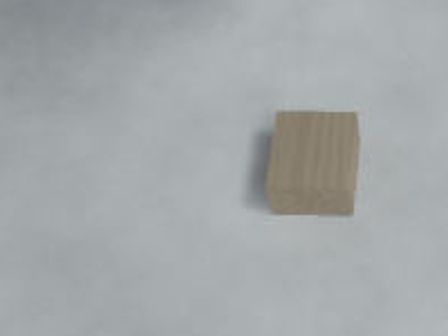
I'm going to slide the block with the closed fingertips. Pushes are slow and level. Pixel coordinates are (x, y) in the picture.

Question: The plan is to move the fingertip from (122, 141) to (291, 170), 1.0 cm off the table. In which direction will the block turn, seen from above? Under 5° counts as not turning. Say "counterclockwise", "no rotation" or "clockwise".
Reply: counterclockwise
